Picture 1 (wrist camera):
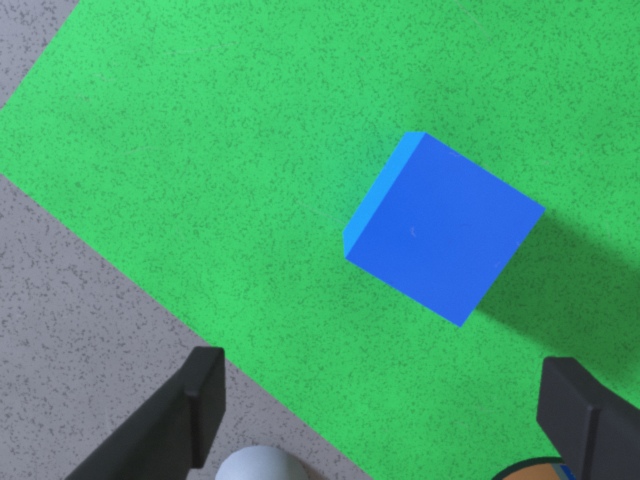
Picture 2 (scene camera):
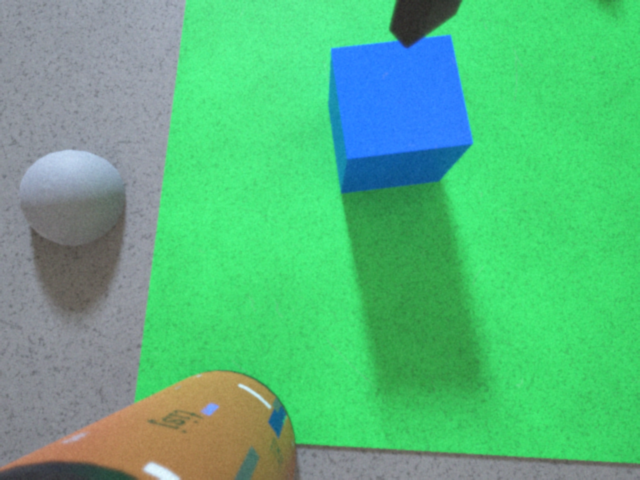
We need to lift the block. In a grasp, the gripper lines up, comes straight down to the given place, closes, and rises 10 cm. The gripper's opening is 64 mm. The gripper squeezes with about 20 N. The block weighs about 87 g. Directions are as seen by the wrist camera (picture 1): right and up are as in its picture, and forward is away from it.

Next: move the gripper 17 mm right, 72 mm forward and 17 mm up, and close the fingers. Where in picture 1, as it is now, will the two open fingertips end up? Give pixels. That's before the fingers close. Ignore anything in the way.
(312, 273) and (497, 278)

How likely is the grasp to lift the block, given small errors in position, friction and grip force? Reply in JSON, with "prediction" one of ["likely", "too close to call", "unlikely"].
{"prediction": "unlikely"}

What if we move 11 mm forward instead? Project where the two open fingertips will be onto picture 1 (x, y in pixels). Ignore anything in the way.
(233, 365) and (514, 374)

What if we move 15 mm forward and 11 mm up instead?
(237, 316) and (510, 324)

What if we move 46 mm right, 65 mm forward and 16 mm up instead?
(399, 279) and (592, 284)

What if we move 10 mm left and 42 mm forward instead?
(219, 339) and (441, 346)
